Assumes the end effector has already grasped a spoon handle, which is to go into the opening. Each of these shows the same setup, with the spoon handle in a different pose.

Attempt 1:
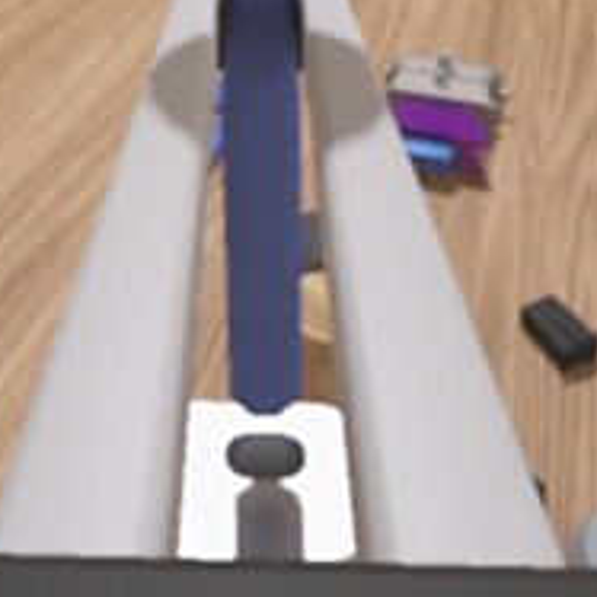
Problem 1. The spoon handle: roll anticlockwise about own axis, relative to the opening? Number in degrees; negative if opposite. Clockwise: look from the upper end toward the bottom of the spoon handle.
0
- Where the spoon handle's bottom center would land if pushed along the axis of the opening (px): (265, 455)

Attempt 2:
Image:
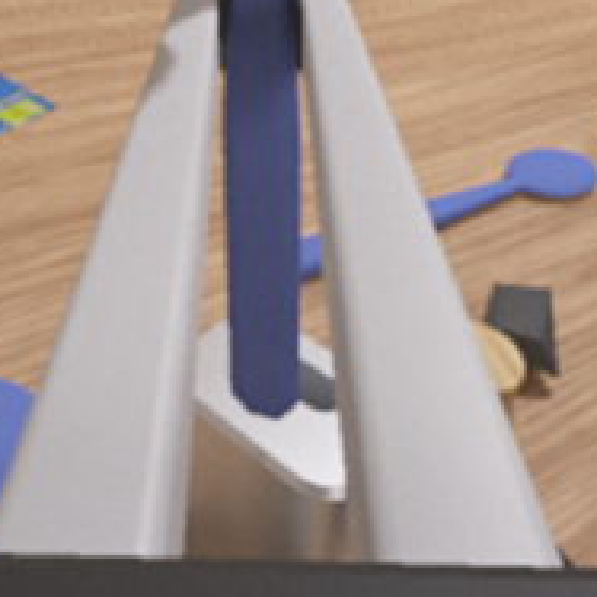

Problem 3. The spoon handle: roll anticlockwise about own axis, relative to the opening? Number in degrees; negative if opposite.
20
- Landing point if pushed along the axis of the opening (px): (260, 437)

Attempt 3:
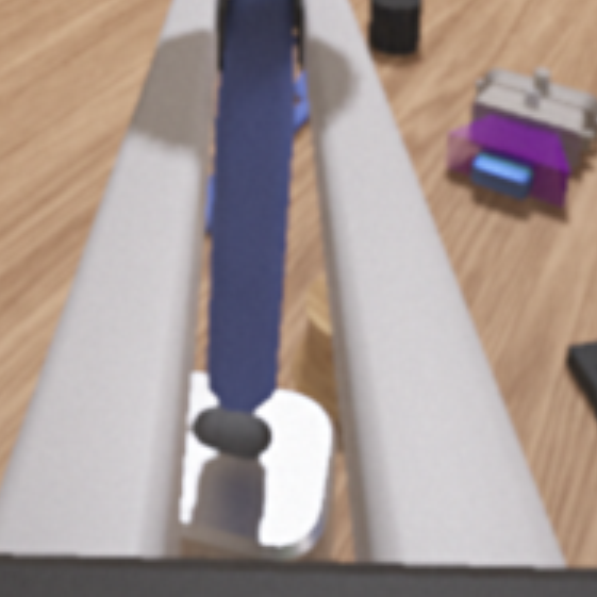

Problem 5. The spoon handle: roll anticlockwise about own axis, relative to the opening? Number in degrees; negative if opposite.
10
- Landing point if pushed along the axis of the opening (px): (240, 436)

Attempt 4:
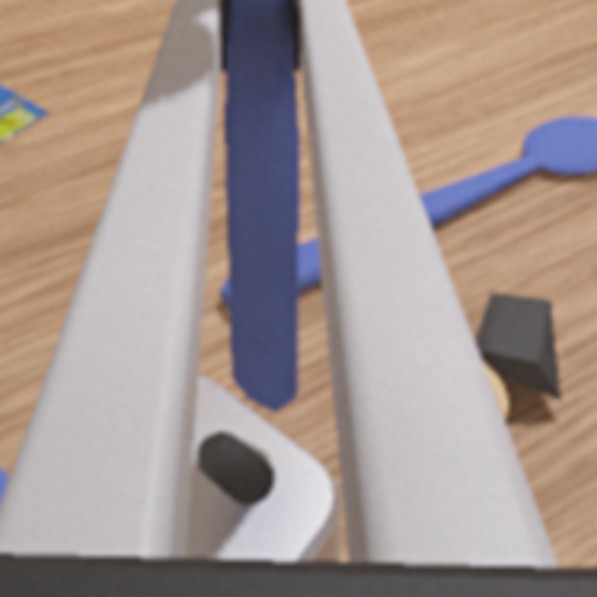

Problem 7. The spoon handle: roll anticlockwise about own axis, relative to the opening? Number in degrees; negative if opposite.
11
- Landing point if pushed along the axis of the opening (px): (265, 433)

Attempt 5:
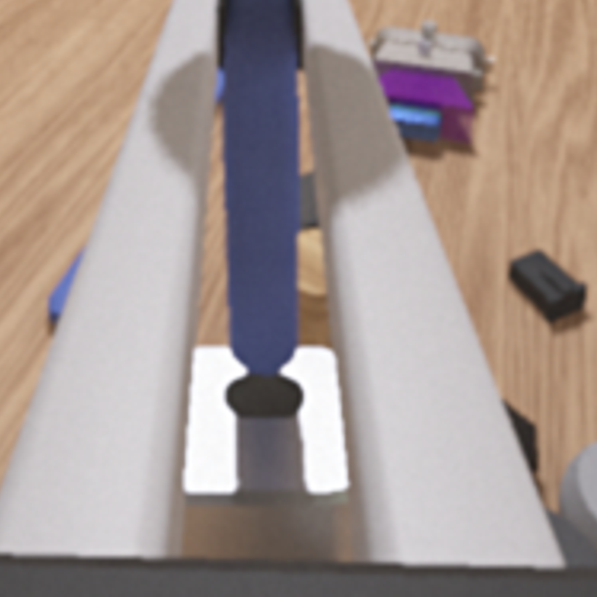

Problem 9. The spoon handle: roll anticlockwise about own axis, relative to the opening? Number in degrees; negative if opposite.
-2
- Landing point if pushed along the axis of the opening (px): (263, 371)

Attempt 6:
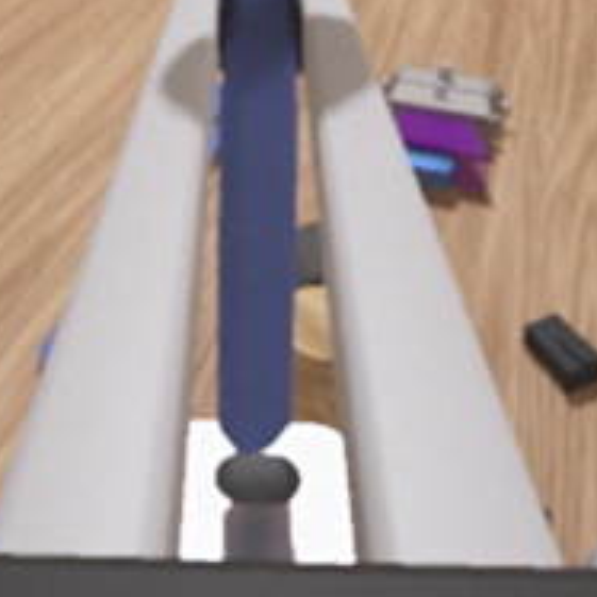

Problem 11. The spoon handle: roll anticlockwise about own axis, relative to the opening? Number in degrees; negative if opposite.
17
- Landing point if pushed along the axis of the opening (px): (254, 477)

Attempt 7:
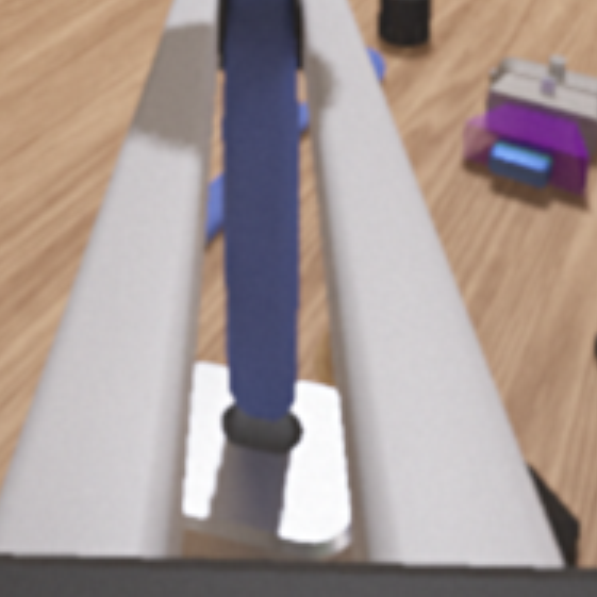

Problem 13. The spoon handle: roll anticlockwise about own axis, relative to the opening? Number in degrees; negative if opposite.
0
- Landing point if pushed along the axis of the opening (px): (262, 419)
